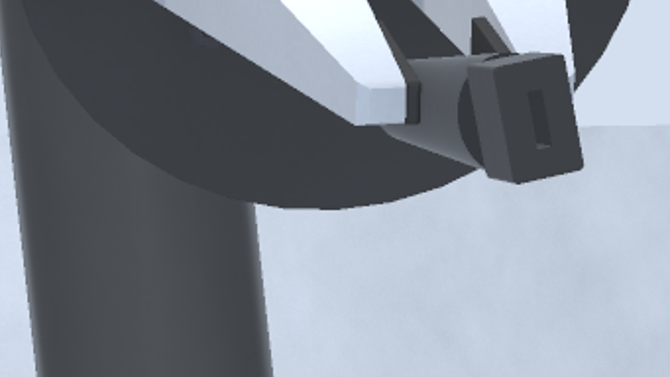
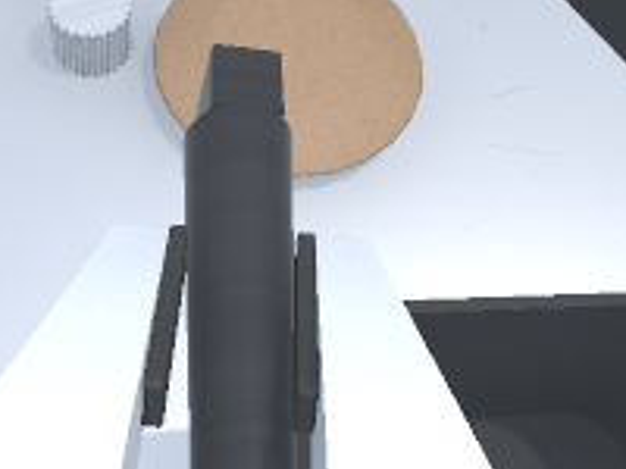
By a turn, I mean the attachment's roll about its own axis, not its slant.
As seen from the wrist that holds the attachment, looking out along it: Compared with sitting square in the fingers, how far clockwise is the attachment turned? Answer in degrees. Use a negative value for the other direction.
9
